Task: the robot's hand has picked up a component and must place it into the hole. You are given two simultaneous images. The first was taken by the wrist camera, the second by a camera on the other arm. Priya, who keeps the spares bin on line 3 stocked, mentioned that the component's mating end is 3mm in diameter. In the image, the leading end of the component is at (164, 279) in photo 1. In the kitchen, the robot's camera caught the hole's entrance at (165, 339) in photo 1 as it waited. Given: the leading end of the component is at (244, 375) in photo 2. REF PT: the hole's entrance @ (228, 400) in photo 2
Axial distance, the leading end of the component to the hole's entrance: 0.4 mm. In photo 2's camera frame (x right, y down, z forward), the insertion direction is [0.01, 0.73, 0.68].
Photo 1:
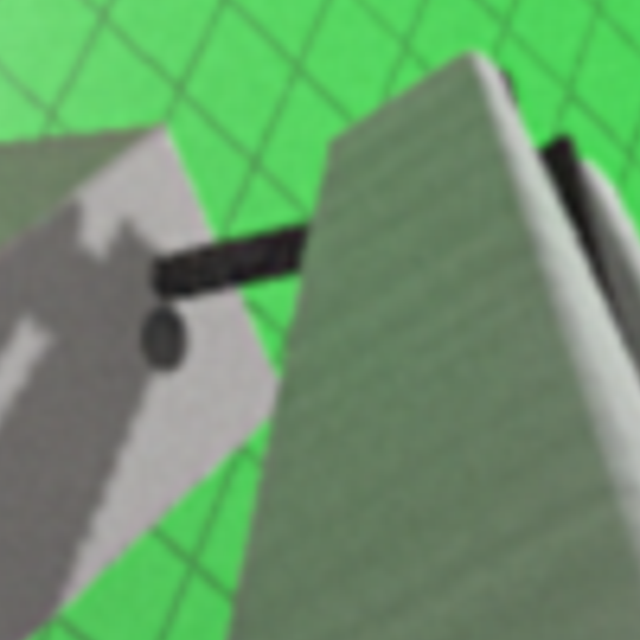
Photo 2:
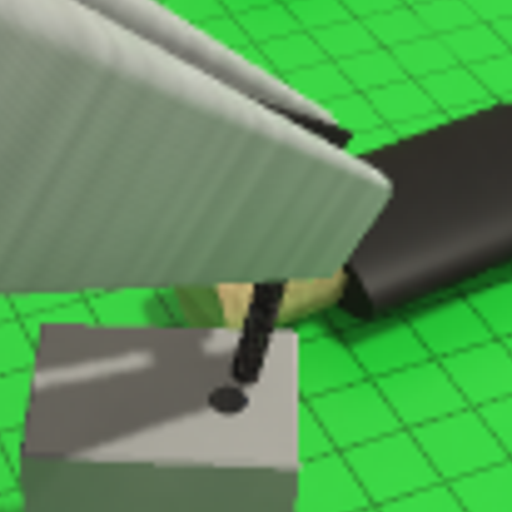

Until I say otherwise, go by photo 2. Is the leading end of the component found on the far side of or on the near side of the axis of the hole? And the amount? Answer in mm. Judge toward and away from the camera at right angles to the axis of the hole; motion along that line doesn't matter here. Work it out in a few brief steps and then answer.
Photo 2: leading end at (244, 375), hole at (228, 400)
Photo 1: leading end at (164, 279), hole at (165, 339)
Let g be the gap along the axis, d the offset away from photo 2's camera, and s the offset to the right in photo 2
s ≈ 1.5 mm
In photo 2 it looks 2.5 mm out along the axis: 0.69 g + 0.72 d = 2.5
In photo 1 it looks 0.1 mm out along the axis: 0.64 g - 0.38 d + 0.67 s = 0.1
Solving: g = 0.4 mm, d = 3.1 mm
Final answer: 3.1 mm to the far side
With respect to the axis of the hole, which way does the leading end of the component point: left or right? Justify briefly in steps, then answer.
Leading end at (244, 375)
10 mm back along its center line: (266, 300)
If it were straight, that would be at (247, 301)
The difference has a component of 18.8 px right
At about 10.53 px/mm, that's 18.8 / 10.53 = 1.8 mm
Its rear end leans asin(1.8 / 10) = 10° that way, so its leading end points left
Final answer: Left
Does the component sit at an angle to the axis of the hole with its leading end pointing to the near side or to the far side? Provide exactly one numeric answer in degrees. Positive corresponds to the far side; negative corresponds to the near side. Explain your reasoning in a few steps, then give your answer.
If it were straight, the component would be seen about 45° from end-on
It's seen about 49° from end-on
Its rear end leans 49 - 45 = 4° to the far side, so its leading end points to the near side
Final answer: -4
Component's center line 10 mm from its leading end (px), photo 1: (288, 251)
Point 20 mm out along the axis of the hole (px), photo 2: (233, 245)
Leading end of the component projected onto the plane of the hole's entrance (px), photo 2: (244, 378)
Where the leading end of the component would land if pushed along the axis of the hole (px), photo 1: (160, 279)
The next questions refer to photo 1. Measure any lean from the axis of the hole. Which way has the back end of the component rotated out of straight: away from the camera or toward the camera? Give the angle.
Away from the camera, 8°
